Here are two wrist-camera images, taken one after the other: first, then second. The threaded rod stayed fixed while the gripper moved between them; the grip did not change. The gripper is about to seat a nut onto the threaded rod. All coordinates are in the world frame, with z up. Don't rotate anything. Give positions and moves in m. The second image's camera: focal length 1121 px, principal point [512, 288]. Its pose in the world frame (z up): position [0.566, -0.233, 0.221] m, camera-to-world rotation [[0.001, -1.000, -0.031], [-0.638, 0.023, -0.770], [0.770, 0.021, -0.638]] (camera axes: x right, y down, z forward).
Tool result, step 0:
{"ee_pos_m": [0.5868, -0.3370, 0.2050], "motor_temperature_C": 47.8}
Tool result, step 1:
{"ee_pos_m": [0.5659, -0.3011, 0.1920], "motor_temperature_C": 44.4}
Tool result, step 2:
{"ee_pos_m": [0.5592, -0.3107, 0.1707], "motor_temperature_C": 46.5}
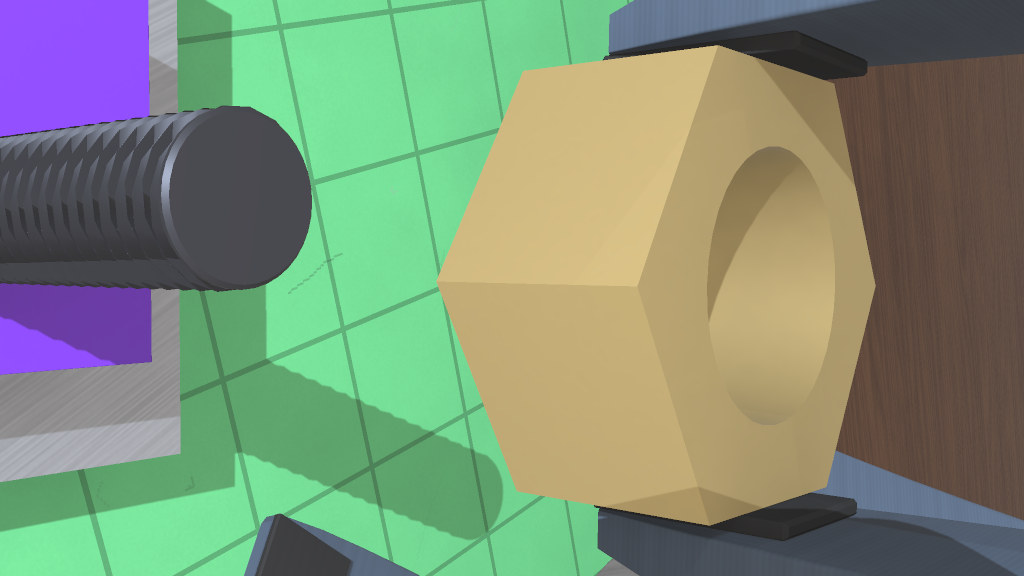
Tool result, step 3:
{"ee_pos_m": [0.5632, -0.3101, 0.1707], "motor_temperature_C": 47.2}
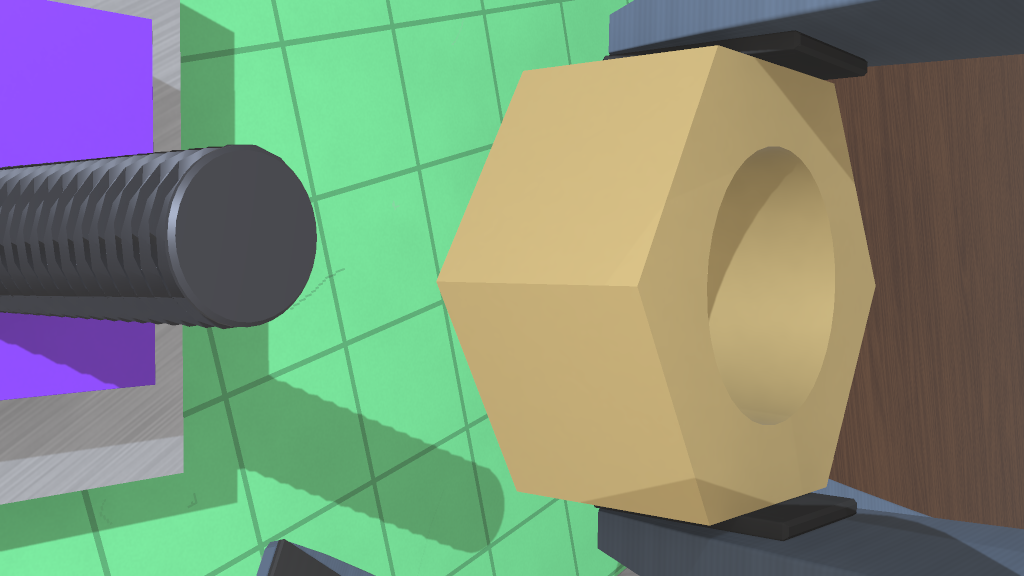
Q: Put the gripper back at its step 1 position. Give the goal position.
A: [0.5659, -0.3011, 0.1920]
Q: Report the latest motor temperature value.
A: 47.2 C
